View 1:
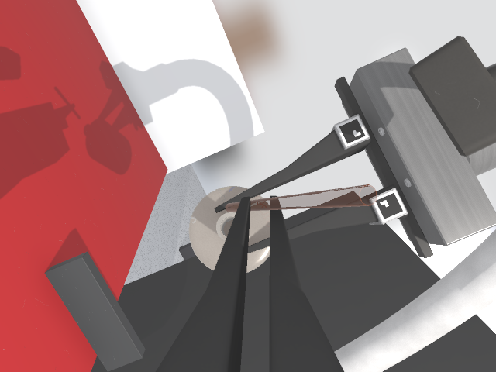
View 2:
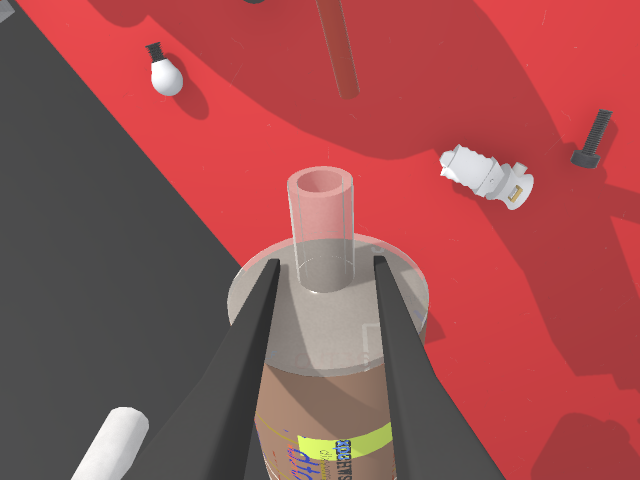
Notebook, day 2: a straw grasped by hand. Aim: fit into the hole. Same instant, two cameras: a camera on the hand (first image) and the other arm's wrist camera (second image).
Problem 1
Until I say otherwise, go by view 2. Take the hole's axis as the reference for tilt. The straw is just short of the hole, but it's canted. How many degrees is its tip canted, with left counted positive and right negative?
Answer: -11°
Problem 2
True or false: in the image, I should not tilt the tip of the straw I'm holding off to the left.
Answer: False
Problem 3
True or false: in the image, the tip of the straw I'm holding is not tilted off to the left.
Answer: True
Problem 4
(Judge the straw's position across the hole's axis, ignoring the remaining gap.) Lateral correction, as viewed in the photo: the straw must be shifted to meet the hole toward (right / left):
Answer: Left
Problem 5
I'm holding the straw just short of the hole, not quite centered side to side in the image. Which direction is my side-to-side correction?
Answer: Leftward.
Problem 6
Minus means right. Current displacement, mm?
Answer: -8.0 mm
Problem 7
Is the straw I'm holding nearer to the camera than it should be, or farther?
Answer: It's nearer than it should be.
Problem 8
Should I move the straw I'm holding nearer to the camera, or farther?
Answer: I should move it farther.
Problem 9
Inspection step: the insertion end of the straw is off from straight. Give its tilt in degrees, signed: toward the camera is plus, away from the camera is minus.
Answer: -14°
